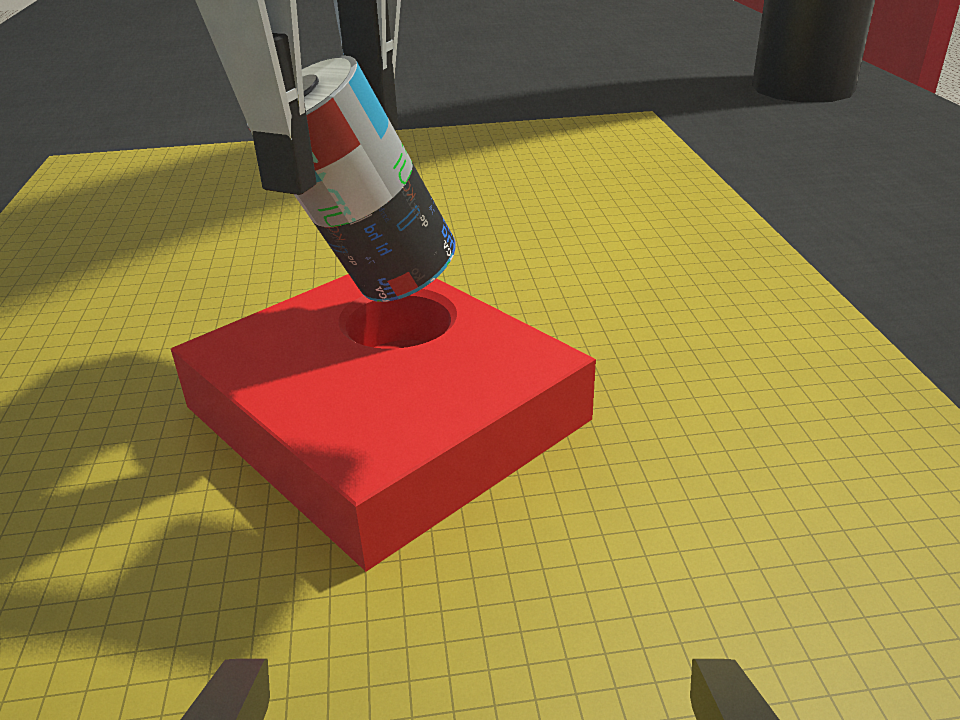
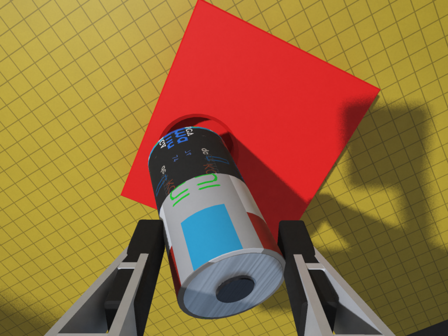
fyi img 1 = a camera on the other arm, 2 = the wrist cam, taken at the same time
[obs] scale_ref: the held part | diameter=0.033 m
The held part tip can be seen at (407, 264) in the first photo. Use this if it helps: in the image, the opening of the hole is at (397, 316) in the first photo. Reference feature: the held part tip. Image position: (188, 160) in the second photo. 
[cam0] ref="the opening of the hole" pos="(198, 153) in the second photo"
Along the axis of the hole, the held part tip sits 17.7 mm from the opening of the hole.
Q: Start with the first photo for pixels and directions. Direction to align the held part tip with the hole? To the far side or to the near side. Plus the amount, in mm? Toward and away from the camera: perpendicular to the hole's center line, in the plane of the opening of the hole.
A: near side, 1 mm
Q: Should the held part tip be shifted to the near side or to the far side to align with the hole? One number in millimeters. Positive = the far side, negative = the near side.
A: -1
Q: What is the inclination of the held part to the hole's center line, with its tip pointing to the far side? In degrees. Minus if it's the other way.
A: 6.8
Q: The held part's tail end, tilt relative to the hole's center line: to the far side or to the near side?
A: near side
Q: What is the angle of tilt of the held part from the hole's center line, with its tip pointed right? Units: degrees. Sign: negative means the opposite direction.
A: 22.8
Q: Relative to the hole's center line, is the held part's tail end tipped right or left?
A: left
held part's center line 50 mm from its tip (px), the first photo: (322, 126)
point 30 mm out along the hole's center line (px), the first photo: (389, 229)
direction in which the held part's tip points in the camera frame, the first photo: [0.40, 0.66, 0.64]
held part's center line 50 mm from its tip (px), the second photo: (223, 256)
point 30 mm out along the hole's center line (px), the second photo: (193, 180)
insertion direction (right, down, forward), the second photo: [0.00, -0.38, 0.93]
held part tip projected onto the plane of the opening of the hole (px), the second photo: (191, 146)
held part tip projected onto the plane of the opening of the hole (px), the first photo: (411, 313)
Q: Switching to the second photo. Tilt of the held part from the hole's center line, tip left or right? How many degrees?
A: left, 19.9 deg
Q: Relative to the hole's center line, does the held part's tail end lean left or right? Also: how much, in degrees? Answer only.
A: right, 19.9 deg
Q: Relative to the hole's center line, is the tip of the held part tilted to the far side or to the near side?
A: near side
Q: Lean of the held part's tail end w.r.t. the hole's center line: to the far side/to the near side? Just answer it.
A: far side
